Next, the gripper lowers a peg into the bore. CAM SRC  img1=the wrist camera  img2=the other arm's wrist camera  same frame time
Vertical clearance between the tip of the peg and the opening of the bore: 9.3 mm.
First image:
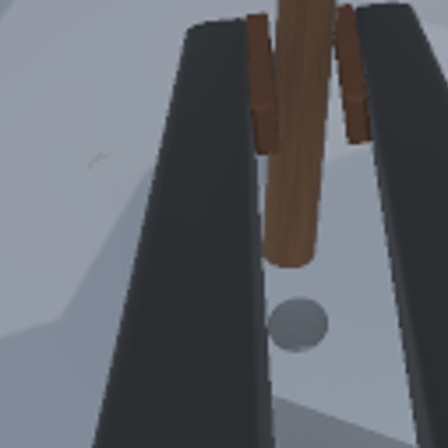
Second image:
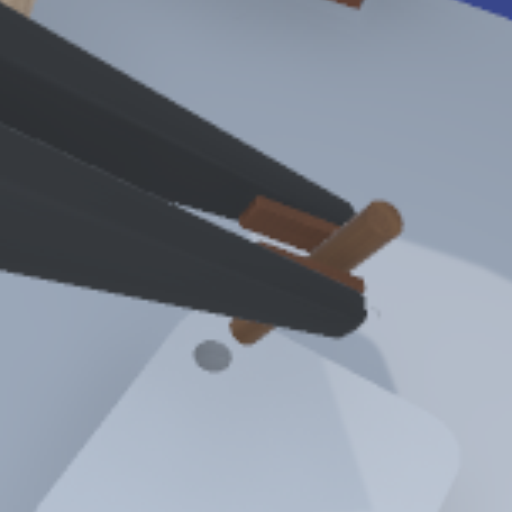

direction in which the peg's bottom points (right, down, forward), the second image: [-0.35, 0.37, 0.86]
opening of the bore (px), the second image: (212, 356)
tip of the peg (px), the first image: (288, 251)
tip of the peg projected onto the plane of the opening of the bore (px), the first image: (294, 291)
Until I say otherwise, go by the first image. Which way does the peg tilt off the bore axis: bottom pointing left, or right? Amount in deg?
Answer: left, 10°
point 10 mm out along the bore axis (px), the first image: (292, 282)
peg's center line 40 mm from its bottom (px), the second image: (377, 225)
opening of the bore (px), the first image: (298, 324)
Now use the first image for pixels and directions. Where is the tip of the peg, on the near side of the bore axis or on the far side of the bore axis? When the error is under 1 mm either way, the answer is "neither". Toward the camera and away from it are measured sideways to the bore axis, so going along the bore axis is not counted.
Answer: far side
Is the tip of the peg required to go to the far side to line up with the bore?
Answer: no
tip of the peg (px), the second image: (244, 329)
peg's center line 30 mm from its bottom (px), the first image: (305, 30)
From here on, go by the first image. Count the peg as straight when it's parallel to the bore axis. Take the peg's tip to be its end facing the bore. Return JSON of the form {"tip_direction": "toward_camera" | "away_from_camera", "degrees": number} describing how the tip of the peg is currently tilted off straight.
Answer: {"tip_direction": "toward_camera", "degrees": 19}
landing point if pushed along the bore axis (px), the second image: (236, 357)
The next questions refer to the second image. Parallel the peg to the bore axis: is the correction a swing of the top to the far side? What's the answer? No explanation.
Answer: yes
